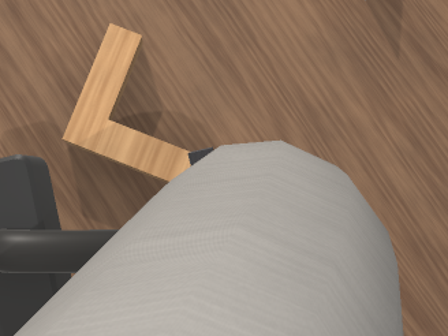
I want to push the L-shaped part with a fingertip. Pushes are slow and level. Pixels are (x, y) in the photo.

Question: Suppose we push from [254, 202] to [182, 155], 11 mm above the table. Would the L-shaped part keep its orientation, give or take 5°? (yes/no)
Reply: yes
